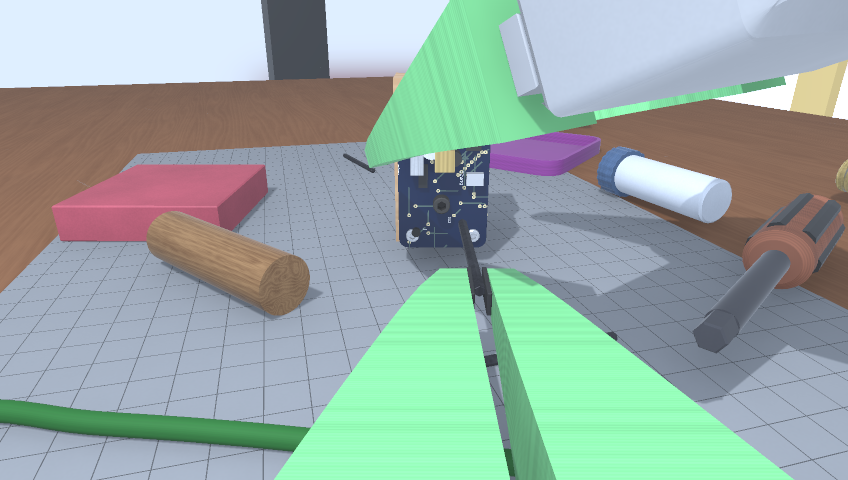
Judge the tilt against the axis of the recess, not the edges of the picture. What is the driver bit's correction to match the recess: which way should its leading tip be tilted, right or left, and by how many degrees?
Right, 2 degrees
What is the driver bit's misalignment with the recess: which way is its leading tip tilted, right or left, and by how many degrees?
Left, 2 degrees
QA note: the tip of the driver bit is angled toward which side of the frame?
Left
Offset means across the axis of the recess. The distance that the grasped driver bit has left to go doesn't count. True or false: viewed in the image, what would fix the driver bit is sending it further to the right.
False
